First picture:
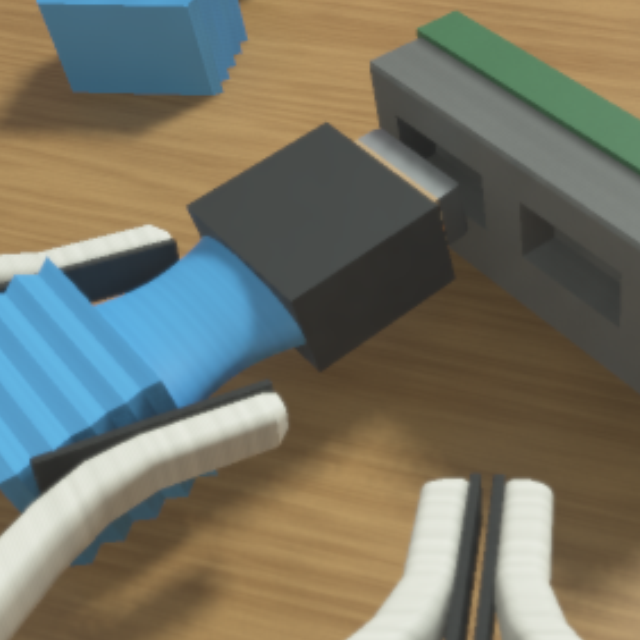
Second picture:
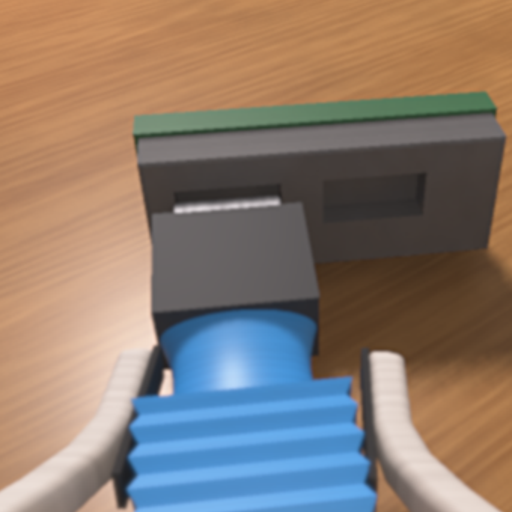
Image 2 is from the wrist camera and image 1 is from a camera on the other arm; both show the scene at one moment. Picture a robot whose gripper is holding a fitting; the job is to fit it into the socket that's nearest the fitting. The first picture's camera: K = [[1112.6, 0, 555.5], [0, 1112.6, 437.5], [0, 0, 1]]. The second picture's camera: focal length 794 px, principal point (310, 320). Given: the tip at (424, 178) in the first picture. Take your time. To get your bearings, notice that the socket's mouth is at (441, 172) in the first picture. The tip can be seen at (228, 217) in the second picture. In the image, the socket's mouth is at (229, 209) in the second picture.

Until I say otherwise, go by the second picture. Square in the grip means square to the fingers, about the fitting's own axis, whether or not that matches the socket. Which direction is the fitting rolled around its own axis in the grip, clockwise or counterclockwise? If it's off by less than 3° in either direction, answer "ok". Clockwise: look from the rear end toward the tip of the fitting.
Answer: ok
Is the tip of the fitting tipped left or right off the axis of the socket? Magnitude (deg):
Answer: 0°
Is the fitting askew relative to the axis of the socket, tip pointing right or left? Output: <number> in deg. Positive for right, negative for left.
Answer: 0
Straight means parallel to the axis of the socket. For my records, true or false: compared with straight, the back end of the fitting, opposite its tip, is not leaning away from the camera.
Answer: False
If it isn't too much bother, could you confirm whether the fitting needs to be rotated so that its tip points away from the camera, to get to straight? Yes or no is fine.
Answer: Yes
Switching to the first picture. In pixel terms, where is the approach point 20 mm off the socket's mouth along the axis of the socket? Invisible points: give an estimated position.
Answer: (336, 228)
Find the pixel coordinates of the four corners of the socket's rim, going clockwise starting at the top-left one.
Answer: (396, 115), (481, 175), (486, 230), (404, 169)
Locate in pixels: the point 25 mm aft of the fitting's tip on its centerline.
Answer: (294, 261)
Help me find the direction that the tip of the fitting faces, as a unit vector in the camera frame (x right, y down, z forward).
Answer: [0.74, -0.58, 0.34]
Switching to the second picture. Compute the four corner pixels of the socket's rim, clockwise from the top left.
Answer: (173, 191), (280, 183), (282, 226), (180, 235)
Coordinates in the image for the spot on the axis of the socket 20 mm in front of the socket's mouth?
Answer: (234, 268)
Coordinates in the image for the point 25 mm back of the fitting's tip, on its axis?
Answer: (236, 304)
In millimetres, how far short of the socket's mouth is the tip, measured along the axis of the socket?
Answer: 3 mm
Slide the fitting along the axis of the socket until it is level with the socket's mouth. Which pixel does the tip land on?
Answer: (227, 209)
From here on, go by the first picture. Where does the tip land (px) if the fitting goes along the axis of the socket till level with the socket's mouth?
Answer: (439, 170)
